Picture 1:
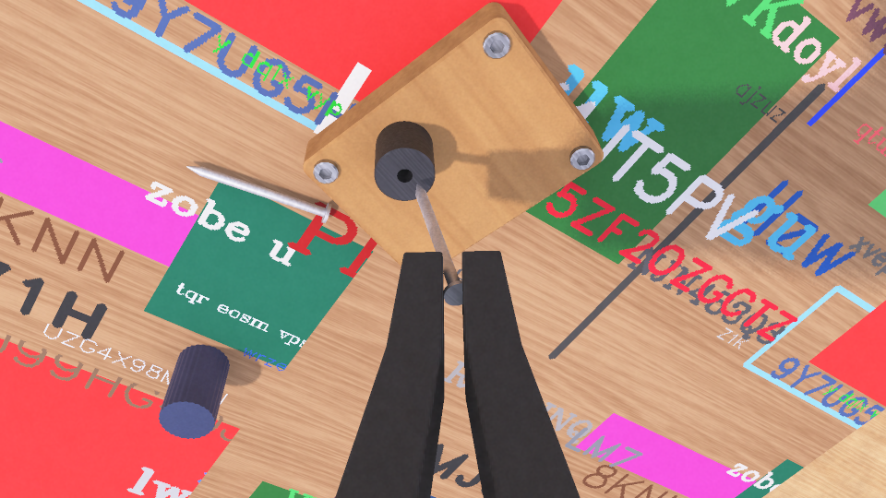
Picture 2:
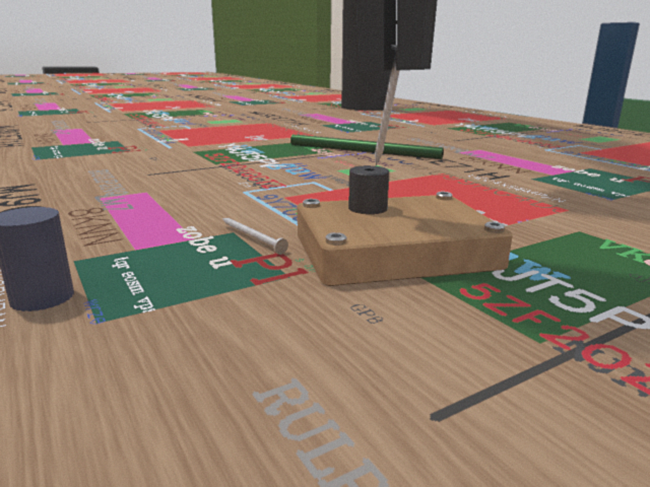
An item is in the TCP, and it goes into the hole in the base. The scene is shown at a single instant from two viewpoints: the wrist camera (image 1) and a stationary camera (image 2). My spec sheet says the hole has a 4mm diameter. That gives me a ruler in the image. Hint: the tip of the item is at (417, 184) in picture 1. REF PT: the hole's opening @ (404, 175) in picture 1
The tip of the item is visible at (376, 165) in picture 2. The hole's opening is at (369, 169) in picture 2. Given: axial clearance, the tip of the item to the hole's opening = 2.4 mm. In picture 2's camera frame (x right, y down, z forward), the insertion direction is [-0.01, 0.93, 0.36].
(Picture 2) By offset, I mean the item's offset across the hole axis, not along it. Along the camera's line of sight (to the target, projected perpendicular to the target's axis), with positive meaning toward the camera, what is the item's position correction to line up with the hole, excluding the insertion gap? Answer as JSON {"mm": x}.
{"mm": -2.3}
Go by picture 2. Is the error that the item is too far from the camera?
No
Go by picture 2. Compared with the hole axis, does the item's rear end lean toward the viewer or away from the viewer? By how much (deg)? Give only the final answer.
6 deg toward
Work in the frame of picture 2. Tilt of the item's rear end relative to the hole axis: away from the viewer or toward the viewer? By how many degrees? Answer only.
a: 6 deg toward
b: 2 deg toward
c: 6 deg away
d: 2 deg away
a
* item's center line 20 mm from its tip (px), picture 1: (434, 231)
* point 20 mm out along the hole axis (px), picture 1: (405, 218)
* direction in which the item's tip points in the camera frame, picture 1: [-0.23, -0.61, 0.76]
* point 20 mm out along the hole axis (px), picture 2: (371, 117)
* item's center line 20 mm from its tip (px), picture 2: (386, 113)
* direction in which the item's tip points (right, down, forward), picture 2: [-0.15, 0.87, 0.47]
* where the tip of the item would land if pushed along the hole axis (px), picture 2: (376, 171)
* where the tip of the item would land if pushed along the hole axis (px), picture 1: (417, 180)
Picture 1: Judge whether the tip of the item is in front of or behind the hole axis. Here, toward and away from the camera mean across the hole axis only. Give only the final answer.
behind
